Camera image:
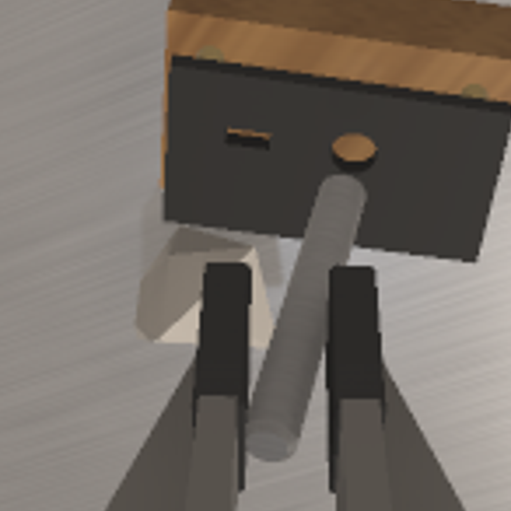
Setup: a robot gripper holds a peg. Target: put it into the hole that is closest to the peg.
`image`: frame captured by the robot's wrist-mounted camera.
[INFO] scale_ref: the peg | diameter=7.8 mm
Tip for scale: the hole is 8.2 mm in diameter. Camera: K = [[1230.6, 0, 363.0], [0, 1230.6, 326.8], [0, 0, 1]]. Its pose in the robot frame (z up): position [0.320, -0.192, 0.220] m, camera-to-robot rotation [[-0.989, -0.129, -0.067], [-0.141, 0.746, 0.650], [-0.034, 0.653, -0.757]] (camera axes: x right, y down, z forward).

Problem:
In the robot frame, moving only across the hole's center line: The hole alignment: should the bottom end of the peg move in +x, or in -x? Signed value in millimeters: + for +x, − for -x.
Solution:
-1

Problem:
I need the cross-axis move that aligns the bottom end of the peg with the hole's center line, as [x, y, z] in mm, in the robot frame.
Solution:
[-1.3, 0.4, 0.0]

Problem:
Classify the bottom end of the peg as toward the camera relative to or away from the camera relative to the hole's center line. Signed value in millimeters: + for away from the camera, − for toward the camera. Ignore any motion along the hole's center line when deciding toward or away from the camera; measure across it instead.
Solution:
0

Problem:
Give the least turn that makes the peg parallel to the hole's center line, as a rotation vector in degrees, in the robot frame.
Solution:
[0, -7, 0]
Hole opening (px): [353, 154]
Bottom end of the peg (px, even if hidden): [343, 190]
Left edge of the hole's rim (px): [330, 152]
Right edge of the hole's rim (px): [376, 155]
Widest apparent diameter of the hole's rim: 47 px
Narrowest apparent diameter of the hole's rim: 39 px
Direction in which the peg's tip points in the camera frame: [0.15, -0.64, 0.76]
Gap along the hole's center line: 12 mm
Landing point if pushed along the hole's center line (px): [346, 151]
